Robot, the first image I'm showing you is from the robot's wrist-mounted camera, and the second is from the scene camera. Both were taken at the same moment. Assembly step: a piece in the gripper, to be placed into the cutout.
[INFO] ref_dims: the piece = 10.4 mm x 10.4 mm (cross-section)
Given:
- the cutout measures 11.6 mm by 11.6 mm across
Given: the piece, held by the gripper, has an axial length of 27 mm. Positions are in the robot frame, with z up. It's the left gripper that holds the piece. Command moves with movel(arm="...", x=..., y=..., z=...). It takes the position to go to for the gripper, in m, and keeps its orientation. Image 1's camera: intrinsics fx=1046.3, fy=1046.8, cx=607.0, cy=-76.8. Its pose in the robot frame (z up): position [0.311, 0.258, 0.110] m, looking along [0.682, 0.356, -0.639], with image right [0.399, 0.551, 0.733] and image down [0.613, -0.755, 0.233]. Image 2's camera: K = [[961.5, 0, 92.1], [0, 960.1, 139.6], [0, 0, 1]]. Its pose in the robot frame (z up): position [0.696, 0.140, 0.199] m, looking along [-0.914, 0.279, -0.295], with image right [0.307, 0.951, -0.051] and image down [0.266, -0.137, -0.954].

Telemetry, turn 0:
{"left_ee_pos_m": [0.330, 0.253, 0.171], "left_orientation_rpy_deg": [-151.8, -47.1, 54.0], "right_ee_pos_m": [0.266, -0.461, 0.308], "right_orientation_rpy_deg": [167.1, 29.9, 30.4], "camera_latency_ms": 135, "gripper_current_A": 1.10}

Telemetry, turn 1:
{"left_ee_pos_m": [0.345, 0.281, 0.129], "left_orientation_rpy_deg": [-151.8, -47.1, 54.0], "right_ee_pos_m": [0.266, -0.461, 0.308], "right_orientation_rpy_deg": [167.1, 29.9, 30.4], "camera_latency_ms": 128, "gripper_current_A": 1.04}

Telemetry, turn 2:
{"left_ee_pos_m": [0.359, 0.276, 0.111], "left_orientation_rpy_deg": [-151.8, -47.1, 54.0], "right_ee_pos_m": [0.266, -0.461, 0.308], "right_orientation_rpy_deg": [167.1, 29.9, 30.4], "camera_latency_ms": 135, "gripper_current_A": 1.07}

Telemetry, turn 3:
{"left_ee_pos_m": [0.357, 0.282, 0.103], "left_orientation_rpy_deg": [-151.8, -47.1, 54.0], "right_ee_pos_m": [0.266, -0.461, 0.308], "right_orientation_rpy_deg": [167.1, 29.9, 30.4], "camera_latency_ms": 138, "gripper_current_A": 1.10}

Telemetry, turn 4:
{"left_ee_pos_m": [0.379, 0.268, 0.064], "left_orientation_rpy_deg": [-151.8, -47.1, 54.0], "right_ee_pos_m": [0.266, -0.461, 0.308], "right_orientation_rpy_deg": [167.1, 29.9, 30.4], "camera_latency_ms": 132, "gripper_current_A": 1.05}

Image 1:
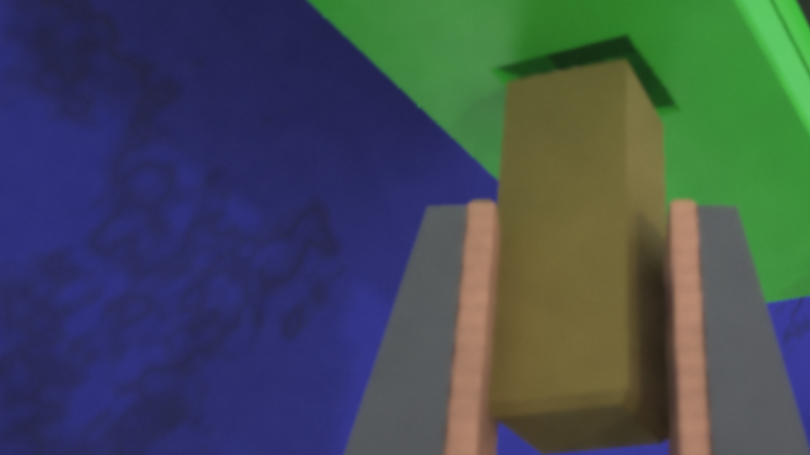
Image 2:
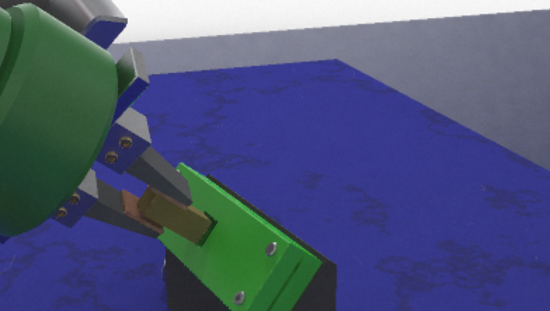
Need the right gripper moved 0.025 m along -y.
movel(arm="right", x=0.266, y=-0.486, z=0.308)
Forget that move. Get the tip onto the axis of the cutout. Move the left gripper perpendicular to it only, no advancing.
movel(arm="left", x=0.379, y=0.268, z=0.064)
